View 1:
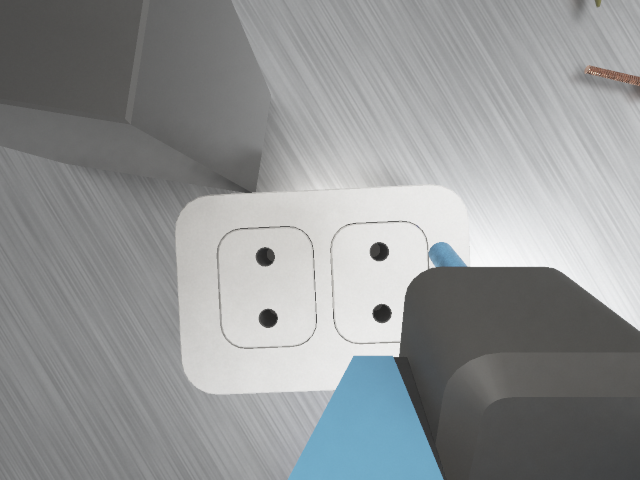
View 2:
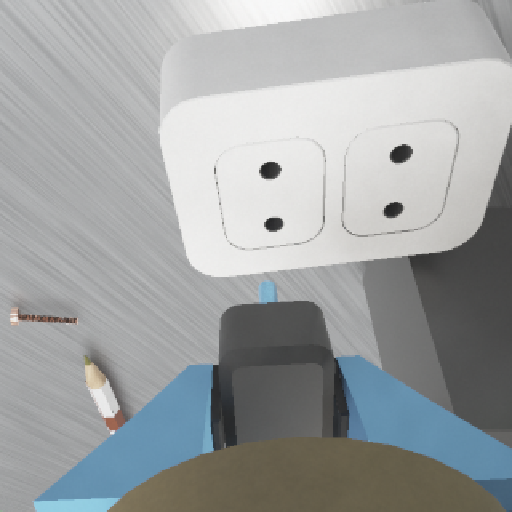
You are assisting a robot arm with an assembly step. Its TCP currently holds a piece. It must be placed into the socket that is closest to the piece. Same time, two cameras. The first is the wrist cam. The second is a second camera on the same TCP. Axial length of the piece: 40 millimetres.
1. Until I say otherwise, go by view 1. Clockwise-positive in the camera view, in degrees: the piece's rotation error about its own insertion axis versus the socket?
3°

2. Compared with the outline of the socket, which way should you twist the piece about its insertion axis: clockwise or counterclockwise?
Twist it counterclockwise.

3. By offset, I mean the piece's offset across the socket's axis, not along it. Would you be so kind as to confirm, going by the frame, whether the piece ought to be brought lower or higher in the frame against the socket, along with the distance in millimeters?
Lower, 2 mm

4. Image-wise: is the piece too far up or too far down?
Too far up

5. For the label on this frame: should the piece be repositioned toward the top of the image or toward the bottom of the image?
Bottom

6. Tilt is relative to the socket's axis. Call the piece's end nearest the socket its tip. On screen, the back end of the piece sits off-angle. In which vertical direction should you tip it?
Up

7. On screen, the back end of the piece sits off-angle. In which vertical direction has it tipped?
Down

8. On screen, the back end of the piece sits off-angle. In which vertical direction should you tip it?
Up

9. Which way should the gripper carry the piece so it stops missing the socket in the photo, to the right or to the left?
It should carry it to the left.

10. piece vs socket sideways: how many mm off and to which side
5 mm, right

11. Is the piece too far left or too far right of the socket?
right
